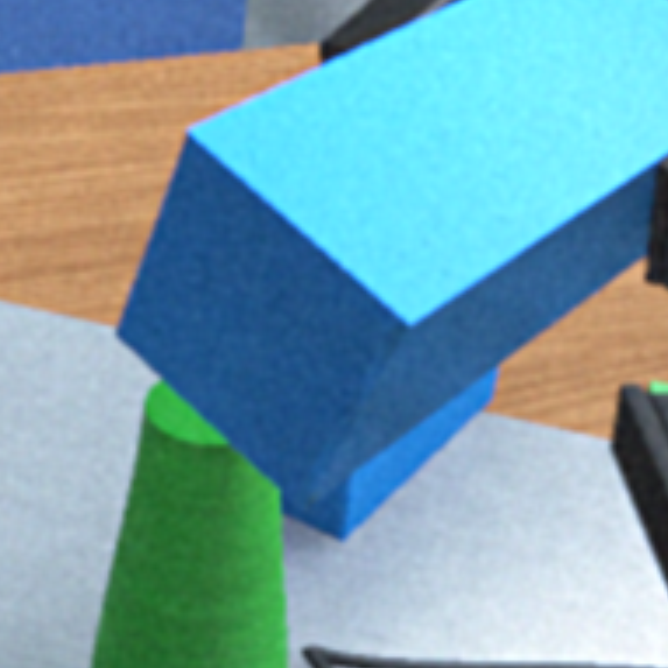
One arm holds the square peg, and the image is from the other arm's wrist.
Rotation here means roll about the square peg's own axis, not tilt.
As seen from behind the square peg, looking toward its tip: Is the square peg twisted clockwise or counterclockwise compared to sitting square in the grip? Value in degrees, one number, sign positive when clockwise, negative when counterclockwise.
-19
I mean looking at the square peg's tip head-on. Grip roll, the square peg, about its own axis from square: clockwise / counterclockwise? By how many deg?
19 degrees clockwise
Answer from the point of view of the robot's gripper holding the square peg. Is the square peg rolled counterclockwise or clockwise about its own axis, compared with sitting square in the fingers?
counterclockwise
